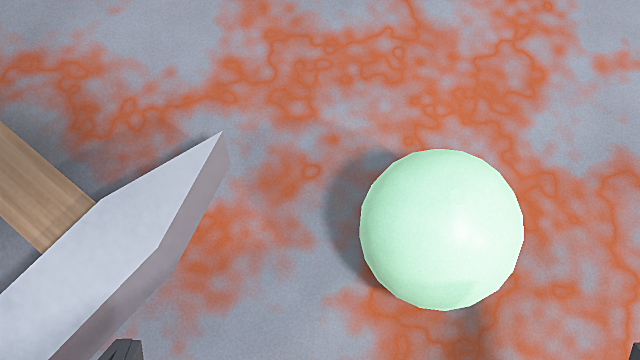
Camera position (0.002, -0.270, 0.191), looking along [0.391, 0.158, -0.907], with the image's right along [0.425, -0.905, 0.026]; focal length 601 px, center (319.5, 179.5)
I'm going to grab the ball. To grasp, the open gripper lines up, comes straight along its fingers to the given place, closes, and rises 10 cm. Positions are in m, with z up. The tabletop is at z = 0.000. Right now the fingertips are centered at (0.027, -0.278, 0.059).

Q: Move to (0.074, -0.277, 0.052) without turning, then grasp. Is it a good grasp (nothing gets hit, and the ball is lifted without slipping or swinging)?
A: No

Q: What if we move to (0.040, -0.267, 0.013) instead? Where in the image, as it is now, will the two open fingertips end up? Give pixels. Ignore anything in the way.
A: (172, 325) and (522, 327)

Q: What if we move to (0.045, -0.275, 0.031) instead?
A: (195, 307) and (579, 310)

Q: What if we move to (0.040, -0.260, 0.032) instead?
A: (138, 300) and (523, 303)
